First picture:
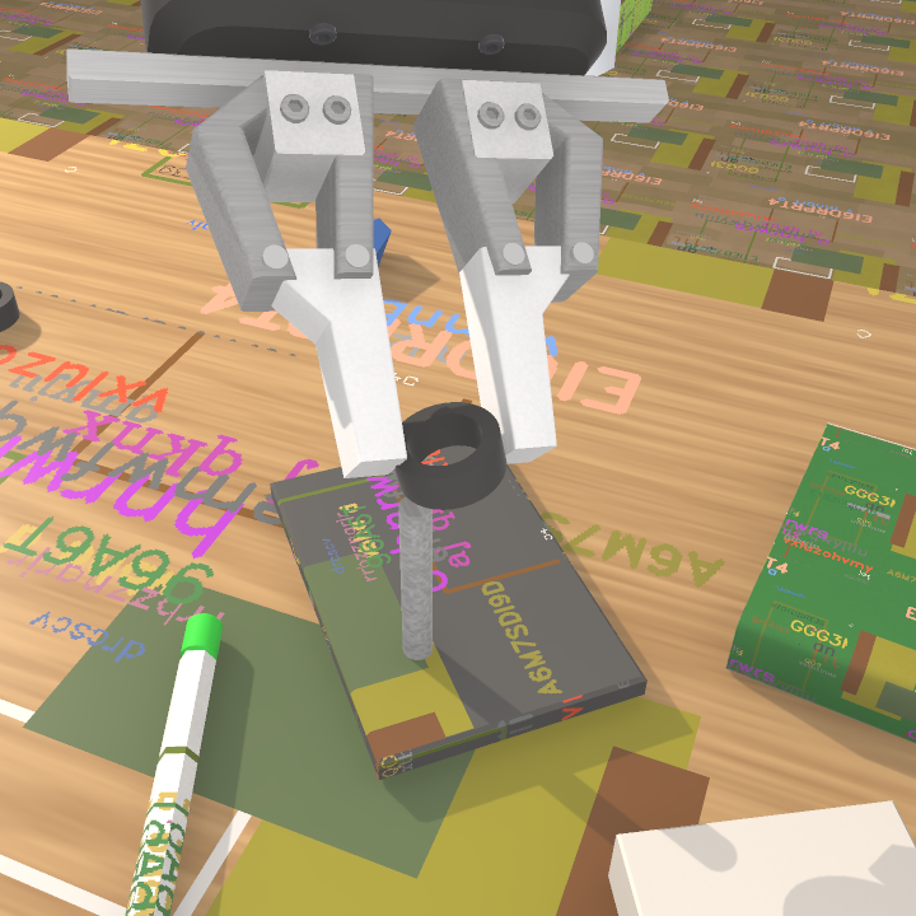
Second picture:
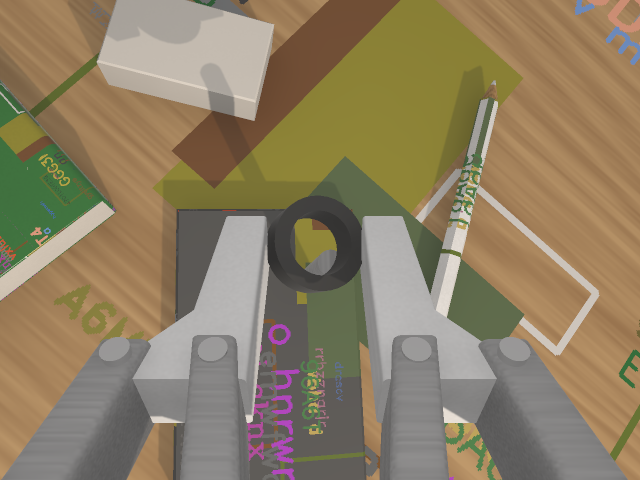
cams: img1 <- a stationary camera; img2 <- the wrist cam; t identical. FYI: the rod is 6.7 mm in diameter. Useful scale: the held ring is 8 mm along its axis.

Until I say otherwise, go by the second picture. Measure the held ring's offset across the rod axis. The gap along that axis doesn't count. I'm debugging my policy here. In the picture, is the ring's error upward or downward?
Upward
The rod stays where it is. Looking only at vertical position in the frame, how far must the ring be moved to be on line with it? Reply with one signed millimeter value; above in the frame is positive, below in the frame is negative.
-2.0 mm
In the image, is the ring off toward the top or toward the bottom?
Top
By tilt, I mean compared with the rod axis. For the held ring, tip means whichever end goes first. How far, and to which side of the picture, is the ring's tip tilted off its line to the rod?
11° to the left
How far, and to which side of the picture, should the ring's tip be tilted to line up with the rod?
11° to the right
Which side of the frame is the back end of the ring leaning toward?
Right
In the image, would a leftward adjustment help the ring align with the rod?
No
